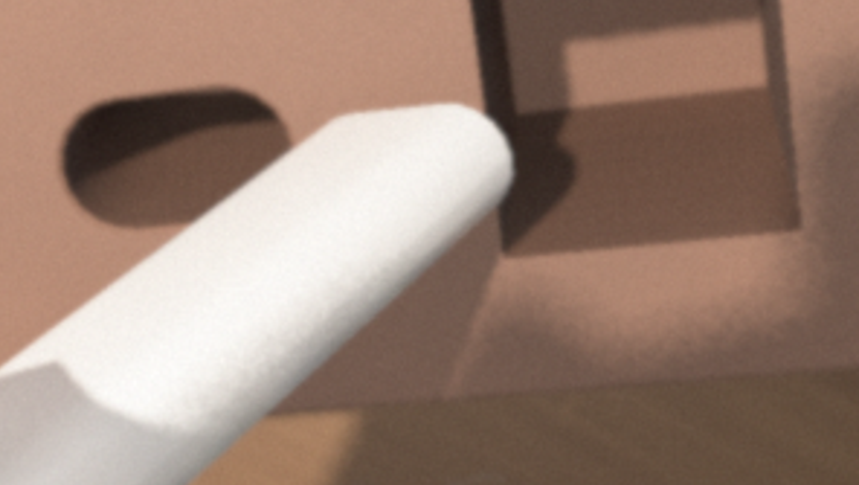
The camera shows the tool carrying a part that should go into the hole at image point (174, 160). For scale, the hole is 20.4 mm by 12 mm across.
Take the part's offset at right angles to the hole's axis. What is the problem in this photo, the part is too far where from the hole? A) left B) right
B
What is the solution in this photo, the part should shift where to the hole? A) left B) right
A
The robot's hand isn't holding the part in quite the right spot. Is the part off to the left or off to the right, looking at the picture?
It's off to the right.
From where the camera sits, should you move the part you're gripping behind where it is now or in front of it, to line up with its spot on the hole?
Behind
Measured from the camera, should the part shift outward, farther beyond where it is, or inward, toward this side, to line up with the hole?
Outward
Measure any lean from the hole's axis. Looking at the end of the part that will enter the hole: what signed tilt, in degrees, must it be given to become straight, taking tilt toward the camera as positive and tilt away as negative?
-11°
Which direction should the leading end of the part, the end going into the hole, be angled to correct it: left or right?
left
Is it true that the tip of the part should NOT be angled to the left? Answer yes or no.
no
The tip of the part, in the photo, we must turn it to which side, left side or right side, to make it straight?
left
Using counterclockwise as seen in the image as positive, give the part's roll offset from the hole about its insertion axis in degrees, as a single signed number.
6
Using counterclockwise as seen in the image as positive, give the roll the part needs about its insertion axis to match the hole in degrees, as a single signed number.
-6
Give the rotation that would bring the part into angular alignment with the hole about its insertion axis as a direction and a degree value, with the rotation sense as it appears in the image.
clockwise 6 deg
